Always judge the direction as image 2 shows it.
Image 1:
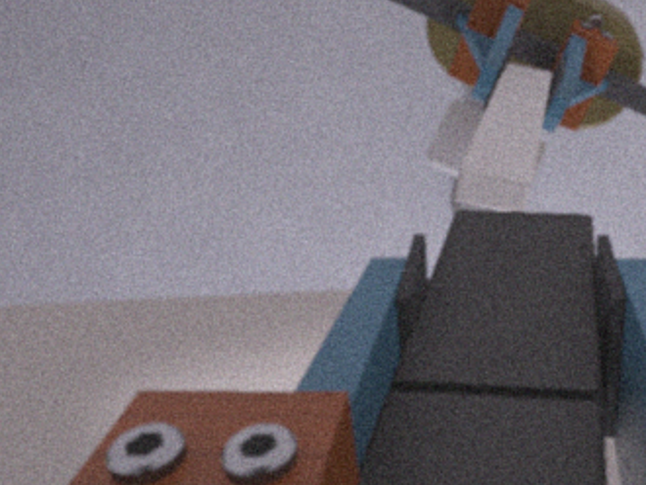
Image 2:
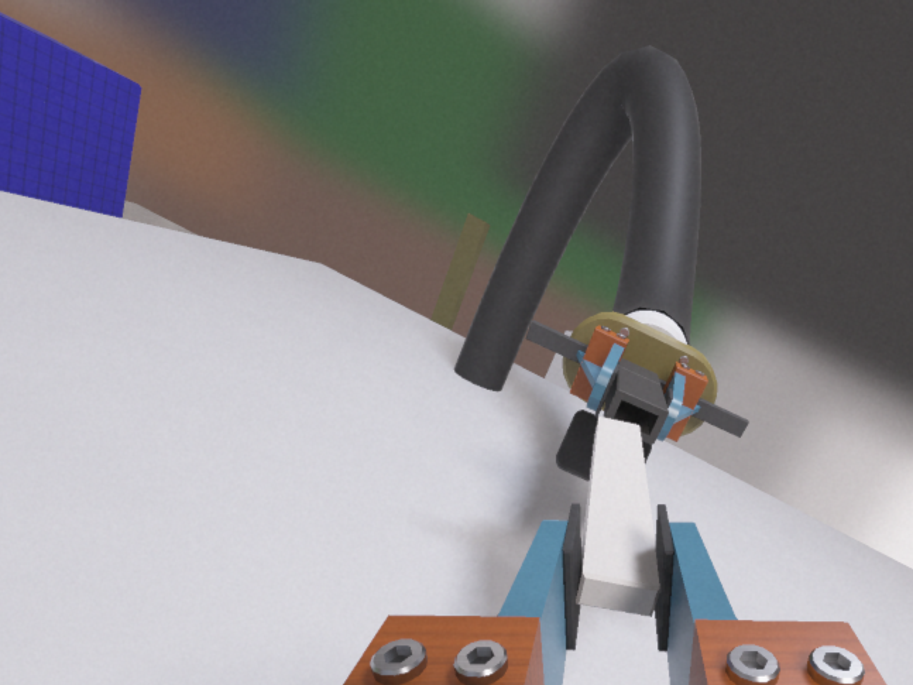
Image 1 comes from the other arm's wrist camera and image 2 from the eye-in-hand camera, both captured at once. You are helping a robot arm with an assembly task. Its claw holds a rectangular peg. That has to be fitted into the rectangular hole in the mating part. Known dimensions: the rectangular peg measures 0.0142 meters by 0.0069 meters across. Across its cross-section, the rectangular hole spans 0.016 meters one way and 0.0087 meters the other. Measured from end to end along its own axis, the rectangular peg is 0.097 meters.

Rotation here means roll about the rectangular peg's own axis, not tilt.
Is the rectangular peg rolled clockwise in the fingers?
Yes
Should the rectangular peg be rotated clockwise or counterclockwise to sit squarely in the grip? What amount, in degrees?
Counterclockwise, 12°
